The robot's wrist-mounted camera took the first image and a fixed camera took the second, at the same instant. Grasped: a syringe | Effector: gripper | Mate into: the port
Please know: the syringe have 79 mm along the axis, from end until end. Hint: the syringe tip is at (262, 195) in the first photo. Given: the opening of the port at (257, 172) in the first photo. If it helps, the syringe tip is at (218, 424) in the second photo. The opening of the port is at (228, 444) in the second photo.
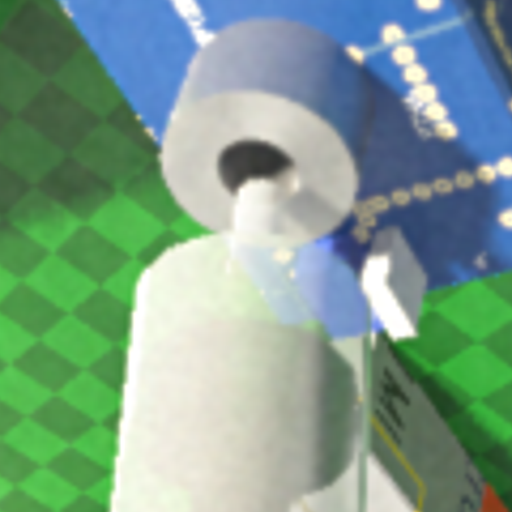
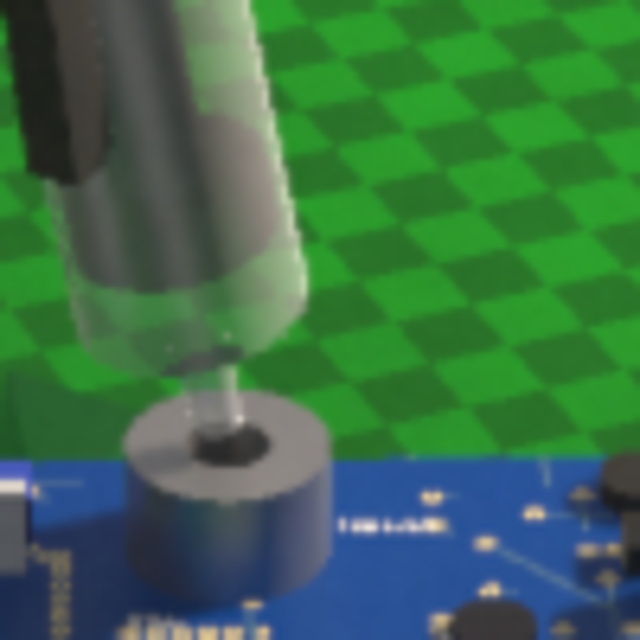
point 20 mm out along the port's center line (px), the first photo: (206, 332)
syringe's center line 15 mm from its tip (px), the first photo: (252, 334)
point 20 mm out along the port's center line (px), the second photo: (230, 239)
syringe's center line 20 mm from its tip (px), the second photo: (175, 230)
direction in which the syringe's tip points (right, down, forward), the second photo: [0.16, 0.90, 0.40]
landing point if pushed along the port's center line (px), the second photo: (217, 448)
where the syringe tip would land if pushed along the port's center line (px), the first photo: (268, 178)
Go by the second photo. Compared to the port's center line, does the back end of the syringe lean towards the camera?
yes
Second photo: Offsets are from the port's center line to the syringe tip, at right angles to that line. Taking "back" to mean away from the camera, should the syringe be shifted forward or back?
back
